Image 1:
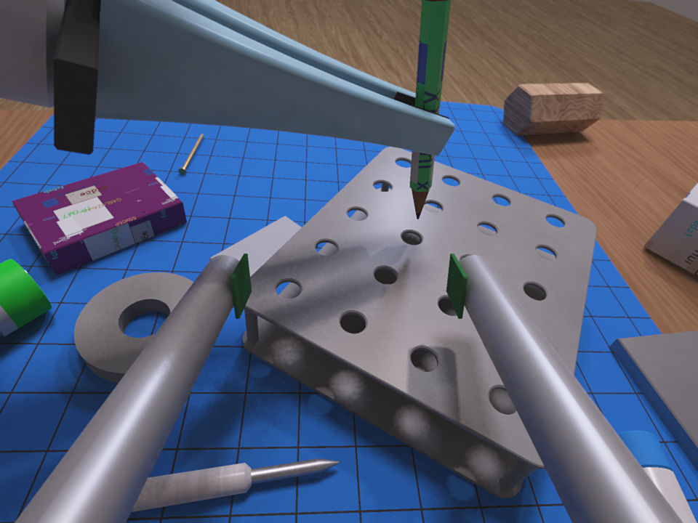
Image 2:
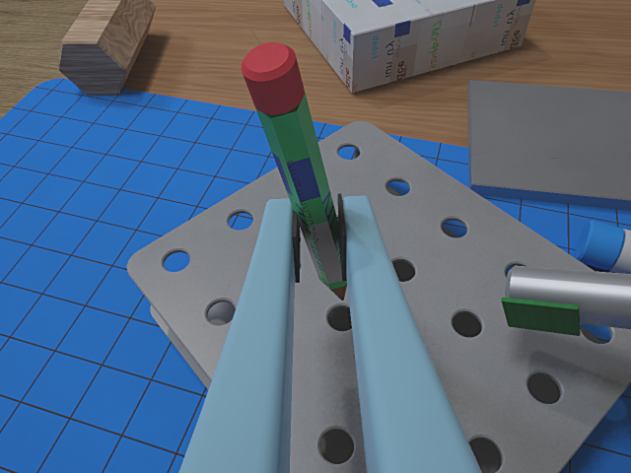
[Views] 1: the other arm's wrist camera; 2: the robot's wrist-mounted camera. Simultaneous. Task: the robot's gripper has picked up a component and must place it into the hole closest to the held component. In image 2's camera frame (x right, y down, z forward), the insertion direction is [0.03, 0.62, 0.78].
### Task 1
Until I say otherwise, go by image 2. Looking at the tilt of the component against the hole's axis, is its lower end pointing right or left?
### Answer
right
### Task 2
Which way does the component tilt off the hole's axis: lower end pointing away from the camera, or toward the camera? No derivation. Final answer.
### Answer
away
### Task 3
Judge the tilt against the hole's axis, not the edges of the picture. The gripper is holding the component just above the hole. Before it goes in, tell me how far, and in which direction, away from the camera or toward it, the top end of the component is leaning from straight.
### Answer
6 degrees, toward the camera
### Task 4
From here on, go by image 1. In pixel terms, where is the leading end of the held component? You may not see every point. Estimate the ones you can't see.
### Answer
(417, 218)
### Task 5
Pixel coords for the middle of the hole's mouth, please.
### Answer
(412, 237)
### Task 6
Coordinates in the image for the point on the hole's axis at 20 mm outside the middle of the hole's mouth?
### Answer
(422, 203)
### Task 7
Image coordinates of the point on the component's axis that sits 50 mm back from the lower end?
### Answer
(427, 108)
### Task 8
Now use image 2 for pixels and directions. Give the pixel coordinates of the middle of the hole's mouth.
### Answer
(342, 317)
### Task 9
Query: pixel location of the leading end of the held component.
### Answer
(342, 299)
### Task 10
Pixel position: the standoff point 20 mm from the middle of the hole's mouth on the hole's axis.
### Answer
(343, 285)
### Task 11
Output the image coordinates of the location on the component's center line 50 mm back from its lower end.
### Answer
(314, 210)
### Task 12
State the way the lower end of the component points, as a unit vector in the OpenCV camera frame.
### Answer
[0.18, 0.53, 0.83]
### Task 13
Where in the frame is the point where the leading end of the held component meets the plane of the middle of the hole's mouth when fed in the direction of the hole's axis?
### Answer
(342, 316)
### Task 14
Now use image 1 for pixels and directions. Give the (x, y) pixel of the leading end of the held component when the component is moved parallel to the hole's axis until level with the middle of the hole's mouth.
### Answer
(412, 237)
